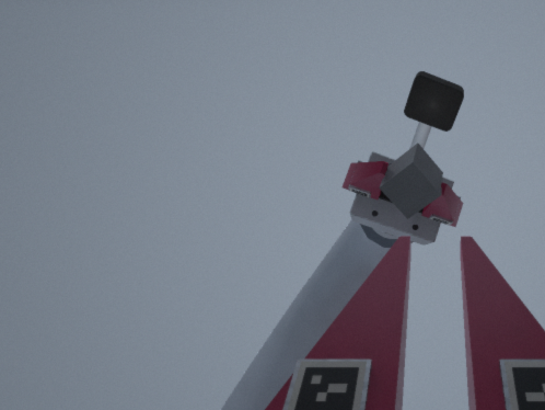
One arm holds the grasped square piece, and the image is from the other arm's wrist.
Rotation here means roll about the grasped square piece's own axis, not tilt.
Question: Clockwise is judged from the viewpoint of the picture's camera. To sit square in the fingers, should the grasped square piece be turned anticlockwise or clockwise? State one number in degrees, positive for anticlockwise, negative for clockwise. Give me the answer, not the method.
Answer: 31.0

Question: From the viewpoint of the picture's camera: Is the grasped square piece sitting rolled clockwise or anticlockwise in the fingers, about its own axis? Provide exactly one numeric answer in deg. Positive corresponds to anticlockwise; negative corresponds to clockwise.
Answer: -31.0
